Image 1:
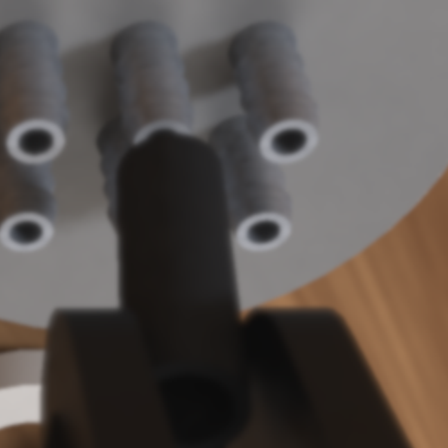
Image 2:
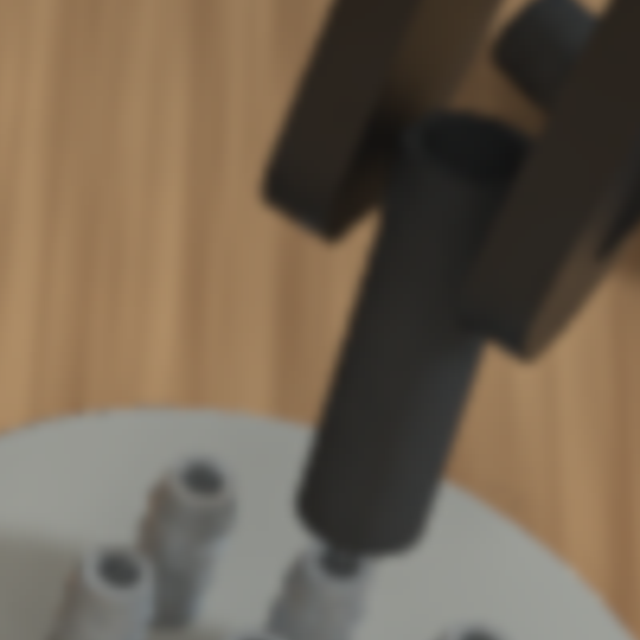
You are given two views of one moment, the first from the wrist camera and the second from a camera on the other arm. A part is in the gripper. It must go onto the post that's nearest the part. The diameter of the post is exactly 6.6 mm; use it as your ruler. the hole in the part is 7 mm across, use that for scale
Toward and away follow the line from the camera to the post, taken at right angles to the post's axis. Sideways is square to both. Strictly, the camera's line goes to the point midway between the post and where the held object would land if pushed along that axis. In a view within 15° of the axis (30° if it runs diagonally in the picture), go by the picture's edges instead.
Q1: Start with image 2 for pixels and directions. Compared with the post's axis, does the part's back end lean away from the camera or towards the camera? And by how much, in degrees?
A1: 10 deg away
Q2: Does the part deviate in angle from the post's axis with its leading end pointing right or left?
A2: Right
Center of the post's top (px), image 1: (162, 141)
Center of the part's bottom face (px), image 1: (169, 175)
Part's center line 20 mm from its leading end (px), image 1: (179, 319)
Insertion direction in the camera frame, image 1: [-0.02, -0.75, 0.66]
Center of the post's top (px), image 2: (339, 562)
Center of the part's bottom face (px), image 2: (357, 518)
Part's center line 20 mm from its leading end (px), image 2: (432, 282)
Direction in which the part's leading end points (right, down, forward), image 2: [-0.09, 0.75, 0.65]
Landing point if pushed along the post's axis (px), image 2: (339, 561)
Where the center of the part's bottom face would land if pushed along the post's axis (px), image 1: (162, 140)
